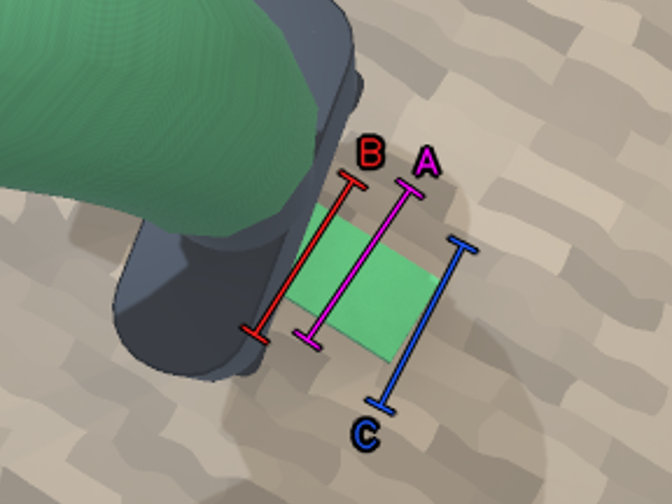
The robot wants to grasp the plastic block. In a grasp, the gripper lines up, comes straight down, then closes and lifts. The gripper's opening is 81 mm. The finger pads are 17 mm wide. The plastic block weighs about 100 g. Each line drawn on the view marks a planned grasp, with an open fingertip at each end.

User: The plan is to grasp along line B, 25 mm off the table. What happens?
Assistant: It's held firmly, and lifts cleanly.
